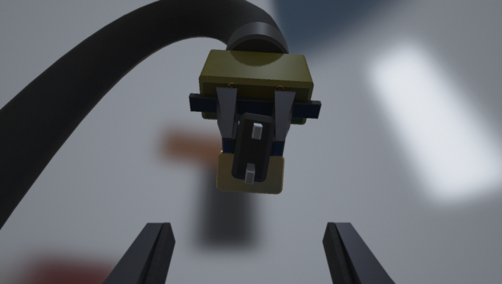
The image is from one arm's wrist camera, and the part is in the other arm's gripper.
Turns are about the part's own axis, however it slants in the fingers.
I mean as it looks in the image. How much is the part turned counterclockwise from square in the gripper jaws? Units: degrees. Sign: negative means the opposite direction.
-6
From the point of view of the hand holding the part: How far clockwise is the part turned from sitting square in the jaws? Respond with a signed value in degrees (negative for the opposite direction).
-6
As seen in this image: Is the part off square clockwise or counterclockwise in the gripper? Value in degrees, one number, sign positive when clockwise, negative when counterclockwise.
6
